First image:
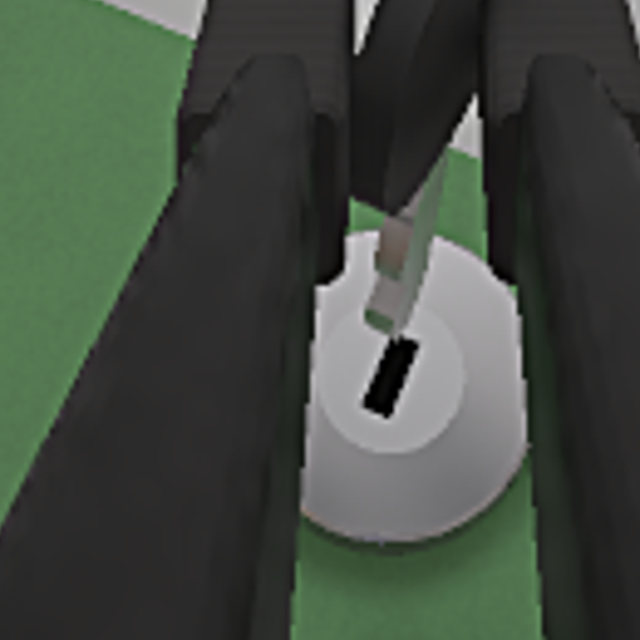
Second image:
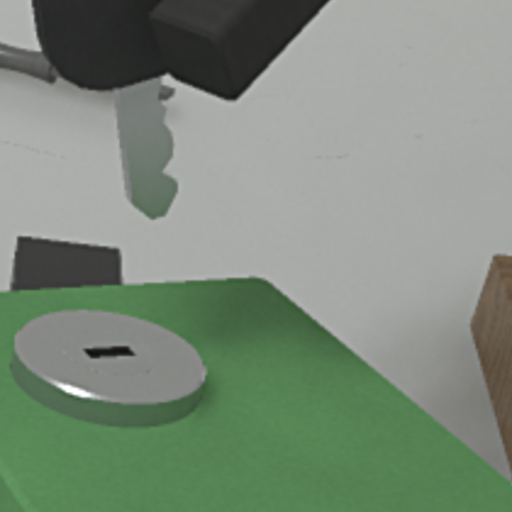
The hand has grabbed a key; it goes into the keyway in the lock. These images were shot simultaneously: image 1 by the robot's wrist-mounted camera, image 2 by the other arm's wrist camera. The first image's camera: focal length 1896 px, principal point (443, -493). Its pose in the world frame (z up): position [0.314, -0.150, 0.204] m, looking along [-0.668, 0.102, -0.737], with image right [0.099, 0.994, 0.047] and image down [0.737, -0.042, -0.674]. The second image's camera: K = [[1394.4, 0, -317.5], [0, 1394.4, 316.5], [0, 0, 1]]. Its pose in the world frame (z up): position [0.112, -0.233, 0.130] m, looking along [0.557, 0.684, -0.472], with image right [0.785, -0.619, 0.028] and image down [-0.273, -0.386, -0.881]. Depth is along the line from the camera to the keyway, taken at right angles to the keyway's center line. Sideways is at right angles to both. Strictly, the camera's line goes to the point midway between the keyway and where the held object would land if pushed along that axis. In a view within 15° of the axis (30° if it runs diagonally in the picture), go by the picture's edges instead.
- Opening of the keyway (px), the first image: (391, 374)
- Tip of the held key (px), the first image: (389, 325)
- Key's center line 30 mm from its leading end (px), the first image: (441, 35)
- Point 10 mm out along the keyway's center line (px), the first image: (394, 332)
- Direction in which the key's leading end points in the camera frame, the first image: [-0.13, 0.86, 0.50]
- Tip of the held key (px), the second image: (155, 213)
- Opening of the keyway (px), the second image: (109, 352)
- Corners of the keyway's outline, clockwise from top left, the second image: (82, 349), (127, 345), (136, 355), (90, 358)
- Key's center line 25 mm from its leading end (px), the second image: (136, 37)
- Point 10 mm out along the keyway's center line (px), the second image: (122, 286)
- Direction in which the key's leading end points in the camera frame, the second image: [0.27, 0.80, 0.53]
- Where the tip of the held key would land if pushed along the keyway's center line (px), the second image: (127, 348)
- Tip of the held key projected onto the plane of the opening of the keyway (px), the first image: (383, 411)
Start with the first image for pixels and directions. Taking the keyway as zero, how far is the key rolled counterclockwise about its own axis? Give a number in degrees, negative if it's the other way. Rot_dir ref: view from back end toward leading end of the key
-4
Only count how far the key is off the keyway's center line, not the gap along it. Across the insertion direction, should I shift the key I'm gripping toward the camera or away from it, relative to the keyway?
I should shift it away from the camera.
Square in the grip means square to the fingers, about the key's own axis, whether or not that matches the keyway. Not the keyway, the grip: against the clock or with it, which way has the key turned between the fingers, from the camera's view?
with
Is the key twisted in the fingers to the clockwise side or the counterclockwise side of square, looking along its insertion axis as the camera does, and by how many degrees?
the clockwise side, 26 degrees
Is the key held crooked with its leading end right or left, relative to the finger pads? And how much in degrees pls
Left, 7 deg
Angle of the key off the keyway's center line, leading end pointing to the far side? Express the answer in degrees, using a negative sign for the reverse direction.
-18
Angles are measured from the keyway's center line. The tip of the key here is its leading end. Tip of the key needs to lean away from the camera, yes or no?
Yes
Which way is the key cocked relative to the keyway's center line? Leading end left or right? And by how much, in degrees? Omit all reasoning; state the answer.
Left, 4 deg
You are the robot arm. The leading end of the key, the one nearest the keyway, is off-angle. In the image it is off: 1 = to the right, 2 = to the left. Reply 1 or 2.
2
